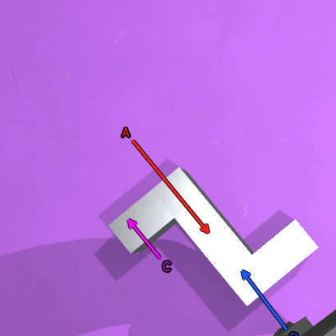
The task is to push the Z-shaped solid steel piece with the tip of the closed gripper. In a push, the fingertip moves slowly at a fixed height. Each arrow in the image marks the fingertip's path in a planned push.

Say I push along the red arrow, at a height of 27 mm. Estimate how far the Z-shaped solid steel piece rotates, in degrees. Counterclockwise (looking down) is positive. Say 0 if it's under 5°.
0
